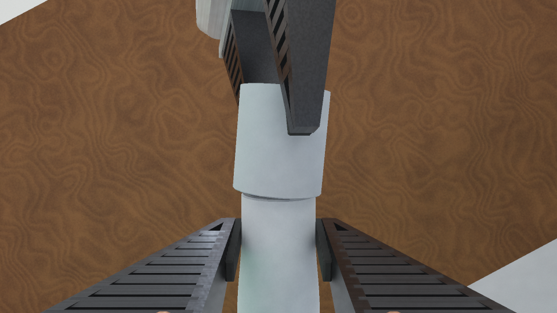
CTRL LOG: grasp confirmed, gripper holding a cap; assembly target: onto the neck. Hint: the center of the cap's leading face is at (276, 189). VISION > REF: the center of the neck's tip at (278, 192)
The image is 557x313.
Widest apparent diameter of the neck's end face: 71 px
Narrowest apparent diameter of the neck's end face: 13 px
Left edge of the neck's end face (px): (242, 192)
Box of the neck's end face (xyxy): [242, 186, 314, 199]
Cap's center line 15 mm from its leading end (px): (280, 141)
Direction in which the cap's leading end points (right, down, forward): [-0.08, 0.99, 0.09]
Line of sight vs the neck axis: 79°
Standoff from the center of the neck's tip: 1.3 mm
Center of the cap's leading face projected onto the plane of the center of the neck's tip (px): (276, 193)
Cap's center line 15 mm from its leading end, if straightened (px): (276, 141)
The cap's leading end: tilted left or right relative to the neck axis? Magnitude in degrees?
Left, 5°
